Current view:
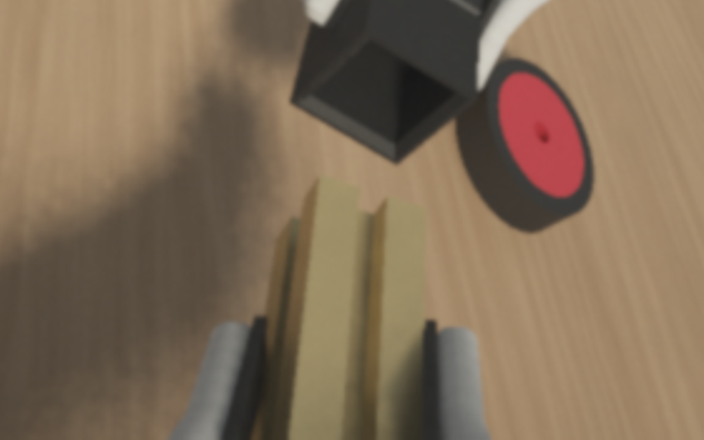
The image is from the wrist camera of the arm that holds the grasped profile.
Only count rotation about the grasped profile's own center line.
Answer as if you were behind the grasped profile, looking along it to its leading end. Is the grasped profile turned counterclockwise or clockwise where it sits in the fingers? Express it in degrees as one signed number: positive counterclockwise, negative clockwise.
-25
